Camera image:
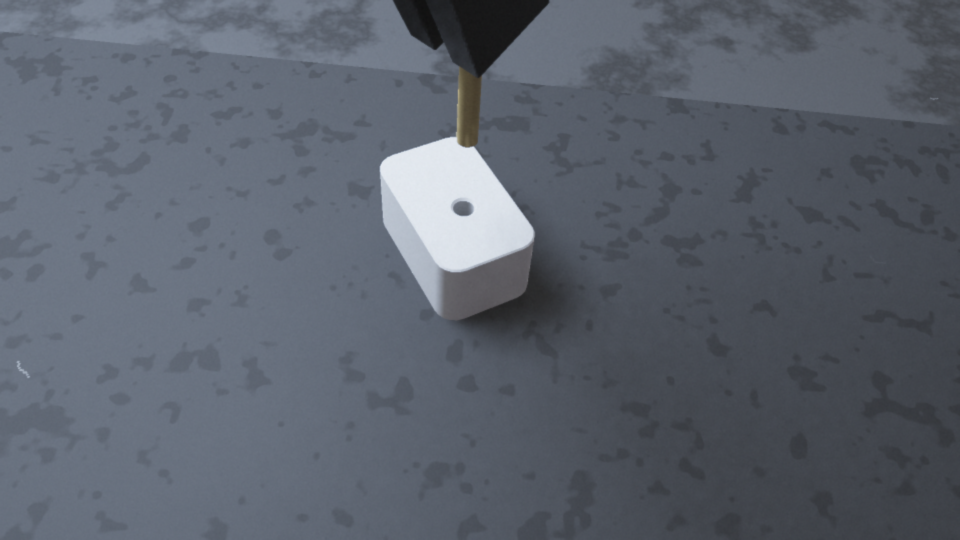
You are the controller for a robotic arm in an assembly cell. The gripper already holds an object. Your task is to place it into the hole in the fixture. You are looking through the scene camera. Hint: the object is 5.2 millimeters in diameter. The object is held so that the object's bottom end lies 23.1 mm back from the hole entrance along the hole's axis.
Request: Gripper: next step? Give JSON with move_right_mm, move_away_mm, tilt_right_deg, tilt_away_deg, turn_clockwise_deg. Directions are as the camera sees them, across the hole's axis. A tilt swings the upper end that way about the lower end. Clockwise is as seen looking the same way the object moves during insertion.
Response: {"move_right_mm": 0.0, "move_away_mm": 0.0, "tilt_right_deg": 0, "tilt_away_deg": 0, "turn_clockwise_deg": 0}
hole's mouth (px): [463, 207]
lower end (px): [467, 142]
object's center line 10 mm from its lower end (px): [468, 110]
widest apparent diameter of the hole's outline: 22 px
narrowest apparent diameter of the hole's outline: 16 px
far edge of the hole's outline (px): [464, 199]
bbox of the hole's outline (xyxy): [452, 199, 474, 215]
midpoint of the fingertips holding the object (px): [478, 18]
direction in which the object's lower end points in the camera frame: [-0.05, 0.62, 0.78]
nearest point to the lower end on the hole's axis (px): [466, 142]
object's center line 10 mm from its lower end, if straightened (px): [468, 110]
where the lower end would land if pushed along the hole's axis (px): [463, 206]
